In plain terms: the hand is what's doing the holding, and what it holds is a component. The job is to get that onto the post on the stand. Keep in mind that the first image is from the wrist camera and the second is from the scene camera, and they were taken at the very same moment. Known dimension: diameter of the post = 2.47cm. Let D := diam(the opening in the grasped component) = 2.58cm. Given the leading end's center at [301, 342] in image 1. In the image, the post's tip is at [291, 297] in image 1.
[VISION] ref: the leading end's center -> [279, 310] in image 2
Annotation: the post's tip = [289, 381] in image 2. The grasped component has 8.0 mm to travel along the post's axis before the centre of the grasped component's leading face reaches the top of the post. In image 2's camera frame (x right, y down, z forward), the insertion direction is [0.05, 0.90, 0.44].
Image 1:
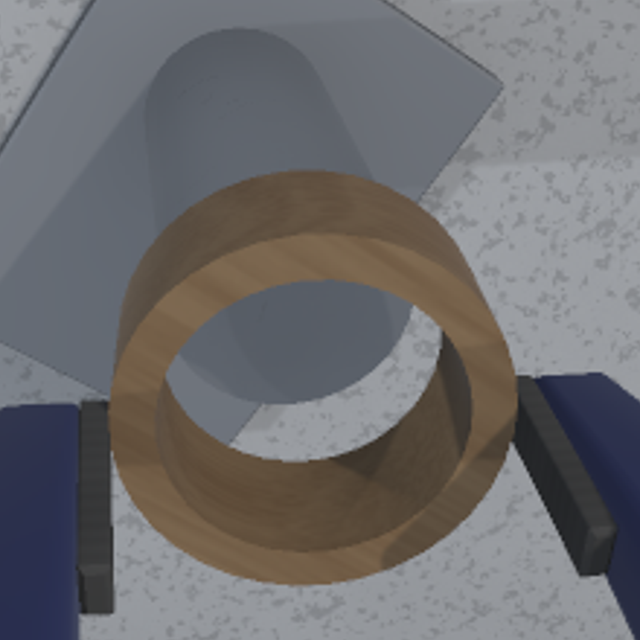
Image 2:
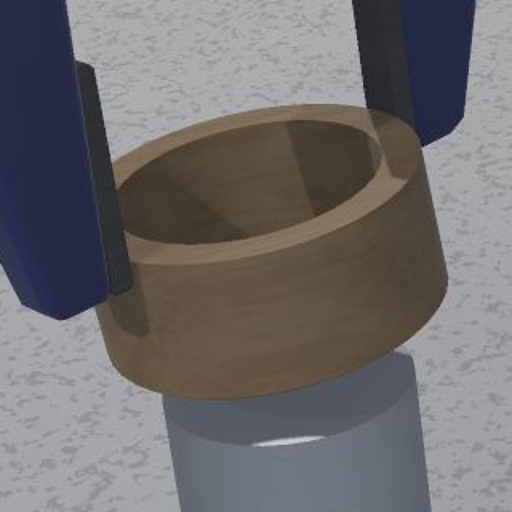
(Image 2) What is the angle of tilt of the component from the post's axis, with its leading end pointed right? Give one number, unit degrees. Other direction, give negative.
5
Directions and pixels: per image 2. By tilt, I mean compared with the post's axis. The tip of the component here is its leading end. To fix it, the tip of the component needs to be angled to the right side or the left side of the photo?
It needs to be angled to the left side.
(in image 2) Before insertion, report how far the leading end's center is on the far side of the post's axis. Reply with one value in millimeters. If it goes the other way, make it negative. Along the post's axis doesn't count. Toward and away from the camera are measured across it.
-0.3
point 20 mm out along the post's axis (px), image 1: [325, 414]
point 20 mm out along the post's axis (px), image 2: [263, 197]
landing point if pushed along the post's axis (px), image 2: [289, 382]
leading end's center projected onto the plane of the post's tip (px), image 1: [289, 299]
